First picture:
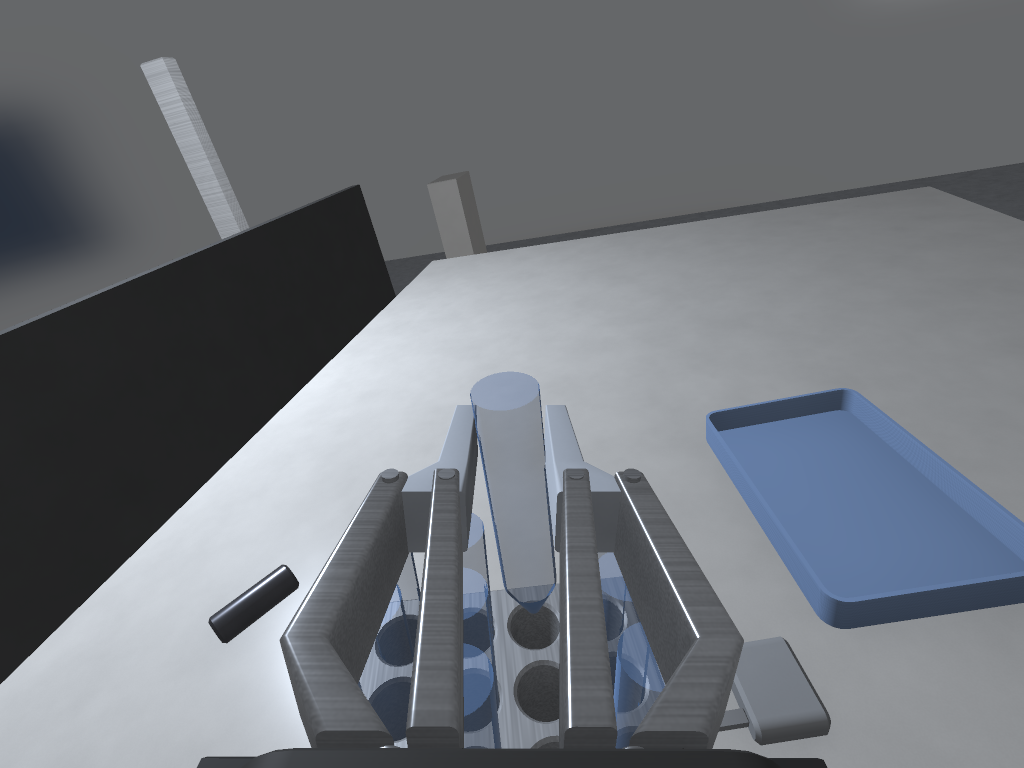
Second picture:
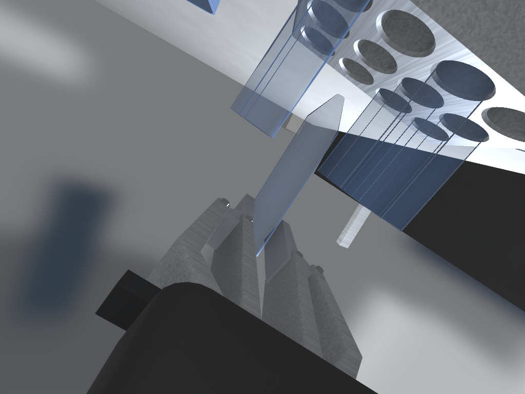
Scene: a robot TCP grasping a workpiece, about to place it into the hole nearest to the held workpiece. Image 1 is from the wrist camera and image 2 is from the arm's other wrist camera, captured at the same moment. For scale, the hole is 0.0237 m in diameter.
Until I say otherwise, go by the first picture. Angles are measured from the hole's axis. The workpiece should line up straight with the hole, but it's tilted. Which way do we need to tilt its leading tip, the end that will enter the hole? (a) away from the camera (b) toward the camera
b
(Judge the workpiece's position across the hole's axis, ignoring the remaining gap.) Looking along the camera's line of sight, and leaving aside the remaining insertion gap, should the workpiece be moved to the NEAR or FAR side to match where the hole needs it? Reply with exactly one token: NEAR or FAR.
FAR
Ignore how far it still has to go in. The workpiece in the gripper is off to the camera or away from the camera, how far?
To the camera, 5.4 mm.
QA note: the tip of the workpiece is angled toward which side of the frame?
Right
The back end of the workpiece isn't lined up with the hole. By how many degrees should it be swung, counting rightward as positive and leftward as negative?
+3°
